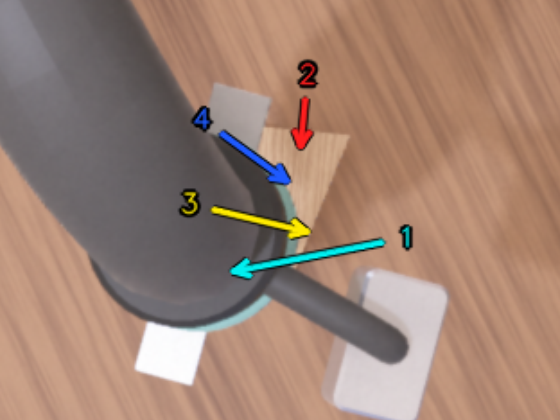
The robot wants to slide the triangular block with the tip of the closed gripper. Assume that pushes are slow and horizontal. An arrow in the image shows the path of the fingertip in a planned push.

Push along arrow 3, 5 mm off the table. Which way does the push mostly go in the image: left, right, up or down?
right

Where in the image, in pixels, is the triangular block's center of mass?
(296, 185)

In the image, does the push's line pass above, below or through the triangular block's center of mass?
Below it

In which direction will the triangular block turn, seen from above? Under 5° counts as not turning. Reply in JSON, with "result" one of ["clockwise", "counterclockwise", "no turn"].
{"result": "counterclockwise"}
